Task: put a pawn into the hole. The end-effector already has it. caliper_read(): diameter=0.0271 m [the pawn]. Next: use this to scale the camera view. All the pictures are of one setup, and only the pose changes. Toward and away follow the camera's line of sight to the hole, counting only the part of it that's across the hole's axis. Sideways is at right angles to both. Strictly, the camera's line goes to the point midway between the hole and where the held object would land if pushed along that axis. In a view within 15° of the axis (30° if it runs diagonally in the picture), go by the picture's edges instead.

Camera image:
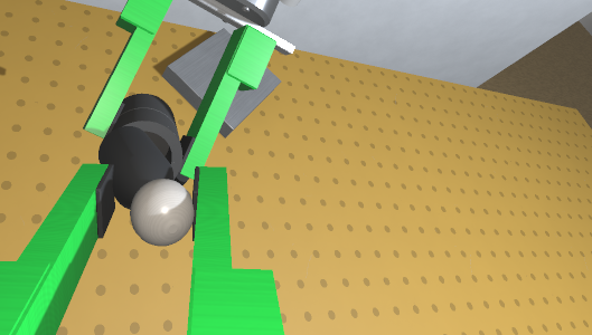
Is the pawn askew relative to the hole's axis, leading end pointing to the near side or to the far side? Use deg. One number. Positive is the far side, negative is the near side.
1
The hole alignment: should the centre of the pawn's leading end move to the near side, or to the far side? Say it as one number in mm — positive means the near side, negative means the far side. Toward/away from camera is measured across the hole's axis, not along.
-9.1
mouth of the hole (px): (143, 158)
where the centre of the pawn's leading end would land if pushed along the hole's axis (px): (125, 142)

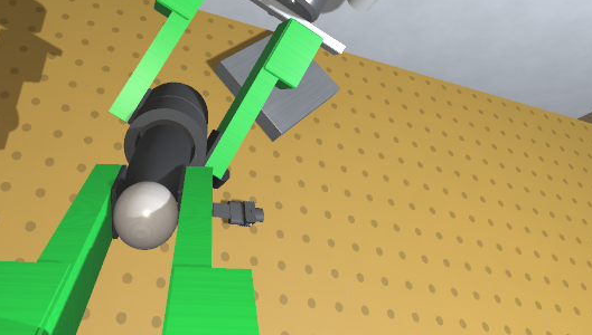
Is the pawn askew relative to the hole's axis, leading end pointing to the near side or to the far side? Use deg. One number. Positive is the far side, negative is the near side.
0
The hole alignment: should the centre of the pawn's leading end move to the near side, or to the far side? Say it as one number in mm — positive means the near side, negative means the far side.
0.0
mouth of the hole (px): (165, 147)
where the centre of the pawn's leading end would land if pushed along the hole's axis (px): (165, 147)

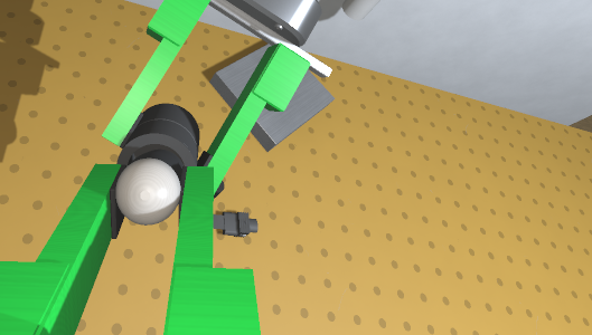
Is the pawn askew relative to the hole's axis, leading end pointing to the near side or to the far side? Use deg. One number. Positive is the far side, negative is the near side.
22
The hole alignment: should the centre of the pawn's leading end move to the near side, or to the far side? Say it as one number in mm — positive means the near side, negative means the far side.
-1.7
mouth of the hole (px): (156, 171)
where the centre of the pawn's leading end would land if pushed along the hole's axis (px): (161, 169)

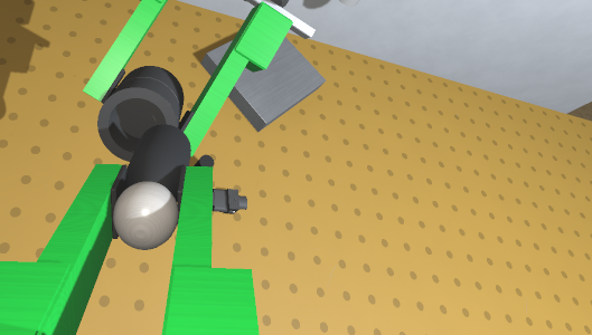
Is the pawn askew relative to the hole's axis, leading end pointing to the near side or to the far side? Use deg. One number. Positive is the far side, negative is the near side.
0
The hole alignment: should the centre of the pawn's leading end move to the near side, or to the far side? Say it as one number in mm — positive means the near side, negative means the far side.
2.3
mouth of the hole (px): (137, 126)
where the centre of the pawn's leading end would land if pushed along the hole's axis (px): (166, 140)
